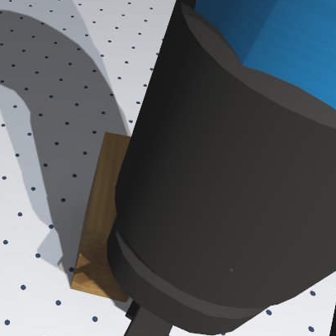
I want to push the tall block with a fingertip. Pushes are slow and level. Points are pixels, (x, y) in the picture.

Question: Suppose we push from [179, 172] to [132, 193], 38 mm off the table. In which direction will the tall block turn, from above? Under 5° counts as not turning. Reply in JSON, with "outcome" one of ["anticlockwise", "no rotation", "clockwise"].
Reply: {"outcome": "anticlockwise"}
